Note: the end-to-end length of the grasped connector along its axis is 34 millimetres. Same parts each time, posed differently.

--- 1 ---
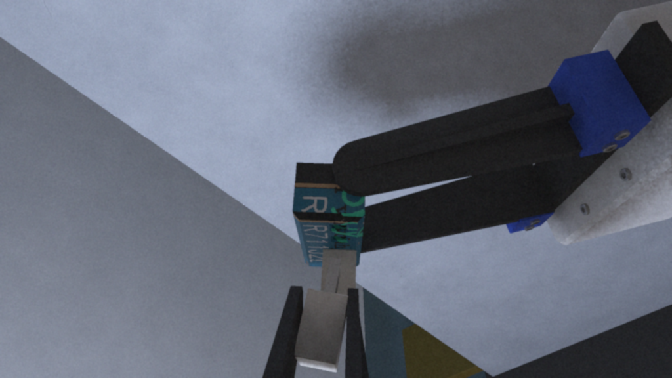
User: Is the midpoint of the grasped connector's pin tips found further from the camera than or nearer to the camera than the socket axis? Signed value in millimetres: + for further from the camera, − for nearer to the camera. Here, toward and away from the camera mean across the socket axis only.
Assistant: 1.6

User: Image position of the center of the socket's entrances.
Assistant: (339, 233)

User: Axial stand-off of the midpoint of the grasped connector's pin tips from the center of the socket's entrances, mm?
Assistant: 10.9 mm

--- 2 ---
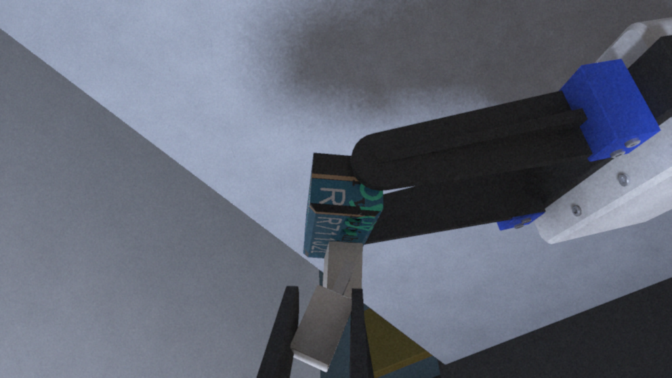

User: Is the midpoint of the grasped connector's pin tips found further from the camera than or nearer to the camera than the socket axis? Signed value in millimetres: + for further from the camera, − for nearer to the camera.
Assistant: 4.5

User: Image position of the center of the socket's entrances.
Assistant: (351, 227)

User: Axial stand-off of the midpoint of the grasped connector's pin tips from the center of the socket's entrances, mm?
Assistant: 13.3 mm

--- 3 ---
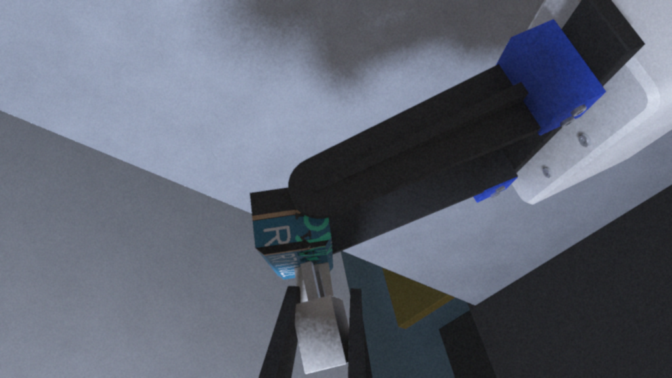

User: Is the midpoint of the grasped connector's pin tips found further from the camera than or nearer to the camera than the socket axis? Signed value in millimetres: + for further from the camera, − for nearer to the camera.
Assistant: 3.8

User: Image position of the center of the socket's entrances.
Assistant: (308, 255)

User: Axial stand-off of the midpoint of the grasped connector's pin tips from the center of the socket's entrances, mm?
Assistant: 2.7 mm

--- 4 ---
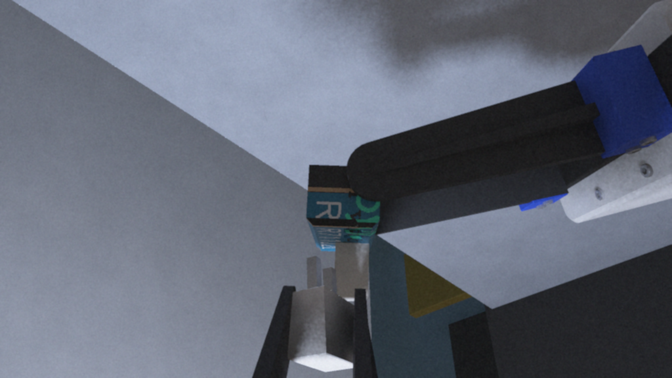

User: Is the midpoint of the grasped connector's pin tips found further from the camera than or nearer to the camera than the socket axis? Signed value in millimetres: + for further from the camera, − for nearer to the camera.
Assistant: 2.0

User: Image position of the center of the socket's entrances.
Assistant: (353, 233)

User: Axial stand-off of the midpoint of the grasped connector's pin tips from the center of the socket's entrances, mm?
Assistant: 10.8 mm

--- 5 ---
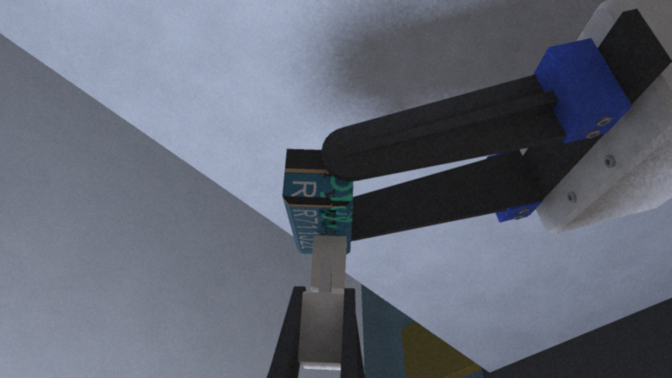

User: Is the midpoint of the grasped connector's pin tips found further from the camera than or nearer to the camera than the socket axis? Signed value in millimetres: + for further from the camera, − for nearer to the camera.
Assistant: 0.0

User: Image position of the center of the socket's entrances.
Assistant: (328, 219)

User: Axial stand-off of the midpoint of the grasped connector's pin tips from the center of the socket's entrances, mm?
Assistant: 16.8 mm

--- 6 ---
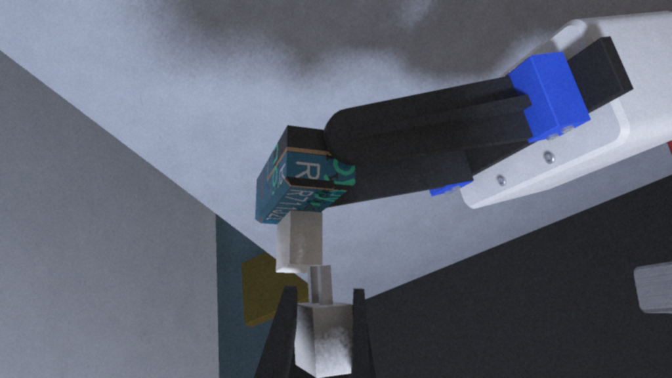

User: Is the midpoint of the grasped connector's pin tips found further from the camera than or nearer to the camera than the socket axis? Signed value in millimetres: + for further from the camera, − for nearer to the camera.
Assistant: -2.0

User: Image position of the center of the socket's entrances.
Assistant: (319, 198)

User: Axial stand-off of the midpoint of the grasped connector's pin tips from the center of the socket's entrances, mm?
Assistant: 24.5 mm

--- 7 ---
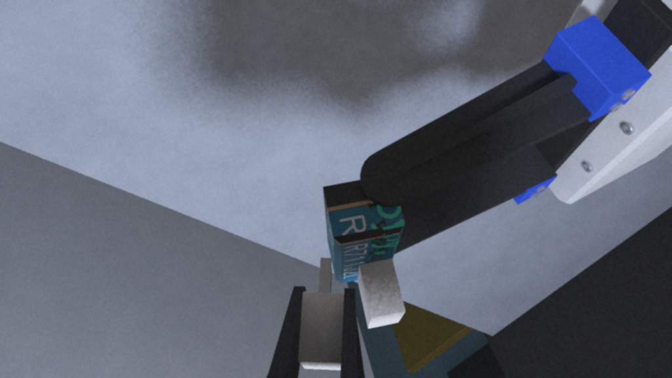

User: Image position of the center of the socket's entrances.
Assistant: (378, 247)

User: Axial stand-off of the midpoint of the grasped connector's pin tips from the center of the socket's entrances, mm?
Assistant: 2.1 mm

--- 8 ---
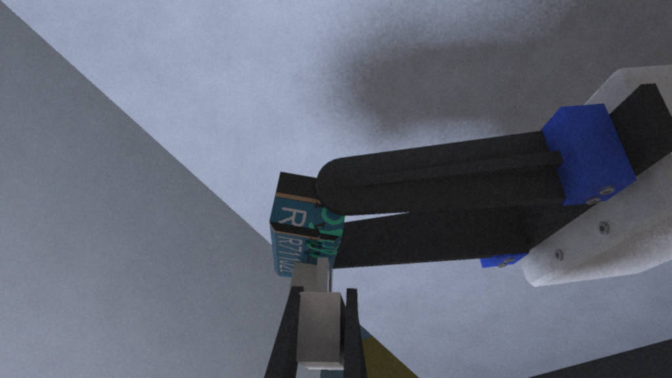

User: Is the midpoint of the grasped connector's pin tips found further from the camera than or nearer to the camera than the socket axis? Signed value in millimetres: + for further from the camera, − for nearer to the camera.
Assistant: 2.3

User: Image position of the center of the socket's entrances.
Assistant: (313, 249)

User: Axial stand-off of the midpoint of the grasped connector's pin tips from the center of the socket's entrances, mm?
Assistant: 3.8 mm
